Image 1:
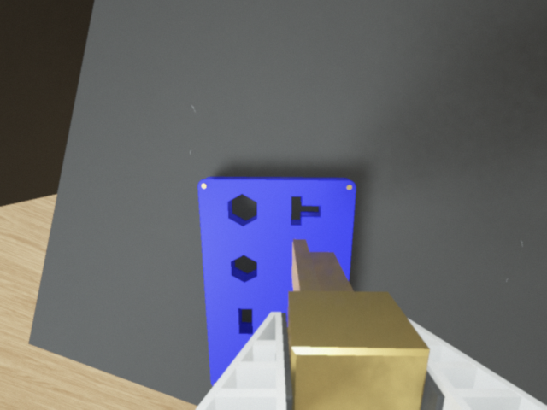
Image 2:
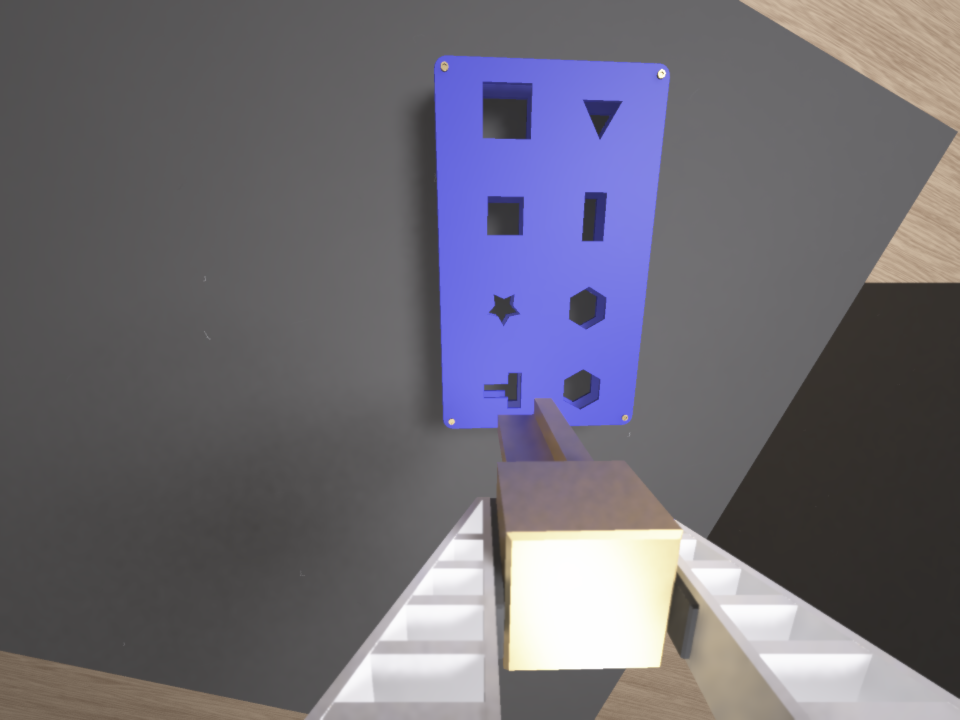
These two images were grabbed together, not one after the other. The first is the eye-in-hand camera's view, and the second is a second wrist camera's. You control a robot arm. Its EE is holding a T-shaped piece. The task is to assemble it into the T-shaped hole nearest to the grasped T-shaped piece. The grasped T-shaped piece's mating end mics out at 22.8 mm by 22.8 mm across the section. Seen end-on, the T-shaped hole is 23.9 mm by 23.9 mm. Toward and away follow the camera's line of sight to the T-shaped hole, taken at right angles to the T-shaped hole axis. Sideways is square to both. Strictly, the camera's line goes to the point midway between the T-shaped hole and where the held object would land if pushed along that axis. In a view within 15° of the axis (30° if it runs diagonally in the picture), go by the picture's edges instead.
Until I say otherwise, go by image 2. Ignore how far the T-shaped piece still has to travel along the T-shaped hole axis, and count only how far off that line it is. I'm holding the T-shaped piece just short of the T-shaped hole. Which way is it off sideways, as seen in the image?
Right.
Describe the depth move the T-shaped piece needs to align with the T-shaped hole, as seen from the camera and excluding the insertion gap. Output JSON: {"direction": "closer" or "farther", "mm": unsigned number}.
{"direction": "farther", "mm": 7.9}
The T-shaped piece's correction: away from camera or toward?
Away from the camera.
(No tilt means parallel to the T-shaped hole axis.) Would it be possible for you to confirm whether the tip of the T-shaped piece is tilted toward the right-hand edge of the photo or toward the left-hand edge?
It is tilted toward the right-hand edge.
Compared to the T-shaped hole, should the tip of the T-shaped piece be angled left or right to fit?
Left.
